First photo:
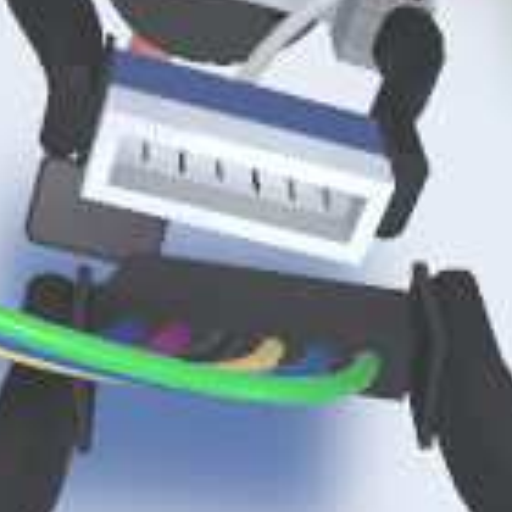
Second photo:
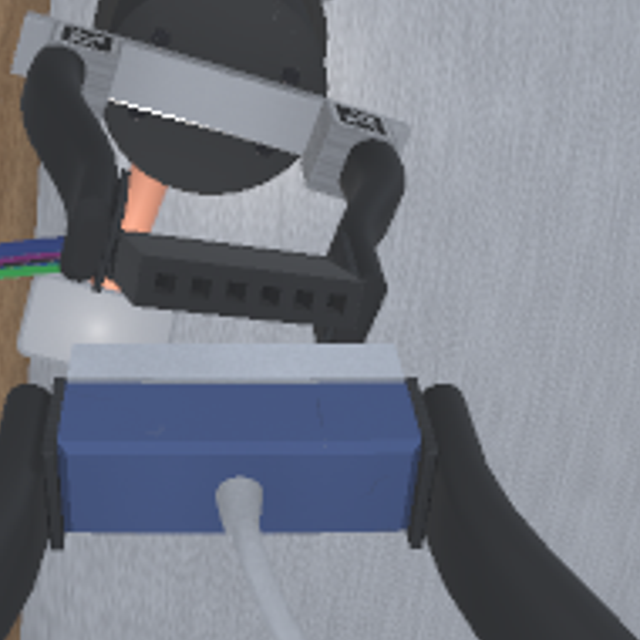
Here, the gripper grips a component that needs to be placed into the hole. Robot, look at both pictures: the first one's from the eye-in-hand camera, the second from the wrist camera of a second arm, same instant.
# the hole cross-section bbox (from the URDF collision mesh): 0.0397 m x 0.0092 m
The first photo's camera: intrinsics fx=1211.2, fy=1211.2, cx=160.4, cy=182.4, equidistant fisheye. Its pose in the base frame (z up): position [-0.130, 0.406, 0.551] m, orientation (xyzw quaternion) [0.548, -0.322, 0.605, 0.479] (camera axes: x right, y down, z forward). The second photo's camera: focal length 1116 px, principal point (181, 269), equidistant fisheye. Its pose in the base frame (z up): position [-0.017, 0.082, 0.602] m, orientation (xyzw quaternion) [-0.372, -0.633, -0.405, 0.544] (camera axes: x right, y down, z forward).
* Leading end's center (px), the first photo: (266, 298)
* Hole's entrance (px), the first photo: (238, 191)
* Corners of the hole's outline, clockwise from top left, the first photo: (121, 134), (368, 197), (348, 245), (106, 184)
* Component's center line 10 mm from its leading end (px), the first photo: (257, 321)
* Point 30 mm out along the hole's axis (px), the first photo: (246, 307)
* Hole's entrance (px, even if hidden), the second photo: (233, 389)
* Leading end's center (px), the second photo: (253, 294)
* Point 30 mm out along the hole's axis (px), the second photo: (227, 287)
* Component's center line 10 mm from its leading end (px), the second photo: (235, 279)
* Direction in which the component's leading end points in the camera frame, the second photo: [0.25, 0.23, -0.94]
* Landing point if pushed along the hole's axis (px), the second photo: (261, 375)
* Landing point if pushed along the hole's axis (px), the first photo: (258, 210)
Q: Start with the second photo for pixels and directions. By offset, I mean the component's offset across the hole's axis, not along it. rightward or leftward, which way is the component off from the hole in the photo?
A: rightward
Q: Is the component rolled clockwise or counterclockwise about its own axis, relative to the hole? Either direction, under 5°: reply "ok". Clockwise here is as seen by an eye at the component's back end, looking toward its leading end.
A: Counterclockwise
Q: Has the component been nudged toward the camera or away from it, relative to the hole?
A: Toward it
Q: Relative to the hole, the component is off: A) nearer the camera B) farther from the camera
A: A
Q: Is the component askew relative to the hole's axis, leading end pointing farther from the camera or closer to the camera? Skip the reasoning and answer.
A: Closer
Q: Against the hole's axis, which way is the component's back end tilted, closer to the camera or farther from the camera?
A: Farther
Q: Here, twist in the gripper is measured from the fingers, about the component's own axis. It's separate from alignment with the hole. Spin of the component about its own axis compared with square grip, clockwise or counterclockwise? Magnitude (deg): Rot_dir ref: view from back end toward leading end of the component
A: 6.5° clockwise
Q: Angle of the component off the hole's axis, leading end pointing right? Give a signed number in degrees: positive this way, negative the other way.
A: 16.2
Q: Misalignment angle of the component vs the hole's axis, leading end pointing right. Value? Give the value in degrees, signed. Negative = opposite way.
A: 16.2
